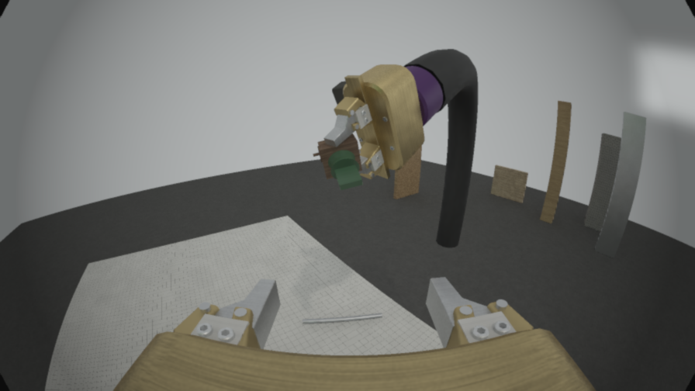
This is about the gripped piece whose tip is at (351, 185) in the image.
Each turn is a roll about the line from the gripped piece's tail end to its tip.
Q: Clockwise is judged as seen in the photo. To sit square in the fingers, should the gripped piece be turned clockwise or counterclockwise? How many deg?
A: counterclockwise, 10 degrees
